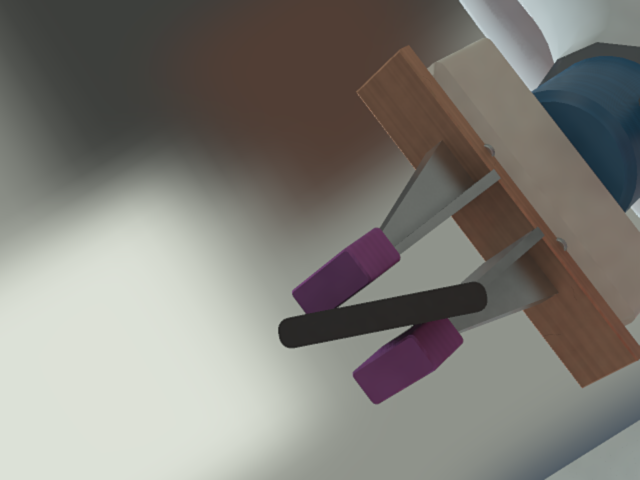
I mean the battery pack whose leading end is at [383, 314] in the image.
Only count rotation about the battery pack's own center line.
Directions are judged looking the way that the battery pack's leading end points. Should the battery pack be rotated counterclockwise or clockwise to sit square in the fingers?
Clockwise
